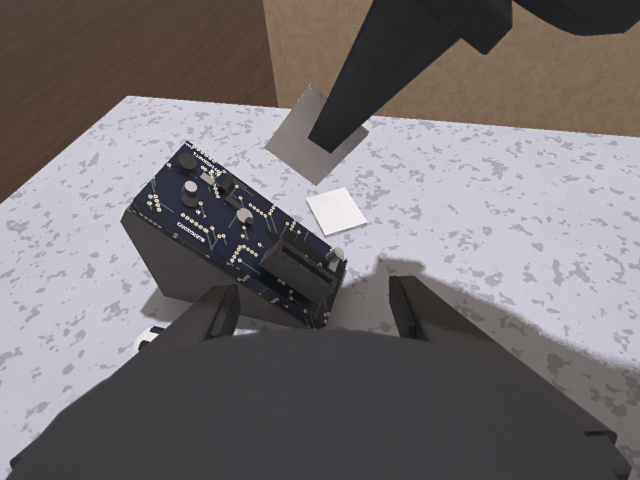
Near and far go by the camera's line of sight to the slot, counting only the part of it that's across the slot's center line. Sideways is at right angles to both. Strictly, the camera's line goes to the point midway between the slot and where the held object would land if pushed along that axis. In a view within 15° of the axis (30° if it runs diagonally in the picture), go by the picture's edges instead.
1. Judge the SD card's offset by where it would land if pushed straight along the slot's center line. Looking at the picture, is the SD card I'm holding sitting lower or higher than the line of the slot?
higher
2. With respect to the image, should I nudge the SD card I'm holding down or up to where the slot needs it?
down
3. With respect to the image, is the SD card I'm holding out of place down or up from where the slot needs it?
up
